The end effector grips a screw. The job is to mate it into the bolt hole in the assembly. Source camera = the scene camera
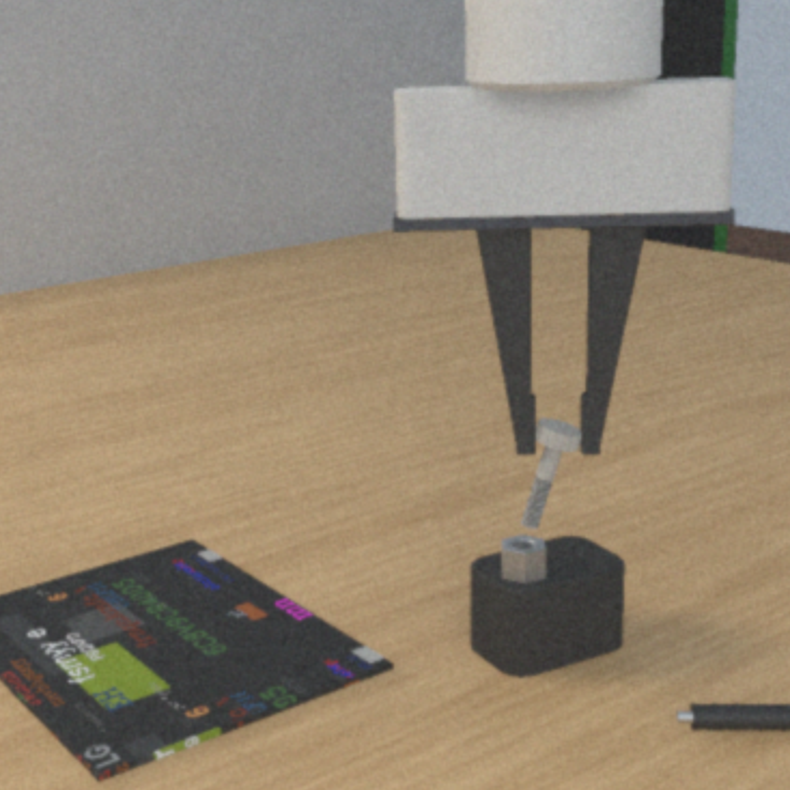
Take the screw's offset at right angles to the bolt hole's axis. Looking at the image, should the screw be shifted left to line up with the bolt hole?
Yes
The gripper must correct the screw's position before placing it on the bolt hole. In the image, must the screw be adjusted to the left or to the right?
To the left
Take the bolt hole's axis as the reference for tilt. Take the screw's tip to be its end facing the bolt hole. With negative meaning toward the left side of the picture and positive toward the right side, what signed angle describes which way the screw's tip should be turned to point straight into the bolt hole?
+16°
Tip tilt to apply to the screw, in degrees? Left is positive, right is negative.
-16°
